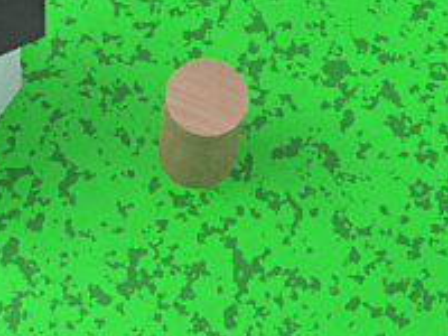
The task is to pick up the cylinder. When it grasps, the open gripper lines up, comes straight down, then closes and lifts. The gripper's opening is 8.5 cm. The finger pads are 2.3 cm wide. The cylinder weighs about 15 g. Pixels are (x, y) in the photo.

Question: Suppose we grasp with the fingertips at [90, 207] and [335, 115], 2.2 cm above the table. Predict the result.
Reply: It's held firmly, and lifts cleanly.
